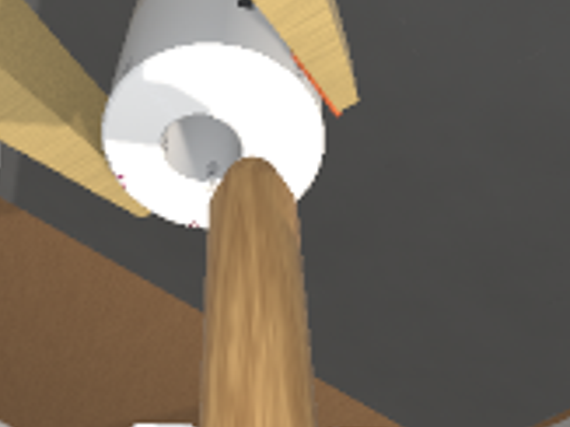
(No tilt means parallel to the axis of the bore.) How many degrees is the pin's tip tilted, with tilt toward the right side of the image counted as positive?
-2°

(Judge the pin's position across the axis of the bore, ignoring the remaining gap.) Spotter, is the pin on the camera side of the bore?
Yes

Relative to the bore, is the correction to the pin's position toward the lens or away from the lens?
Away from the lens

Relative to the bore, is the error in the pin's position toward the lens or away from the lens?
Toward the lens

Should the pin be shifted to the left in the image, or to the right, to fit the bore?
It should be shifted to the left.

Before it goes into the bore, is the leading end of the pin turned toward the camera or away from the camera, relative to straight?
away

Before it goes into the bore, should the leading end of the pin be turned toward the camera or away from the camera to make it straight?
toward
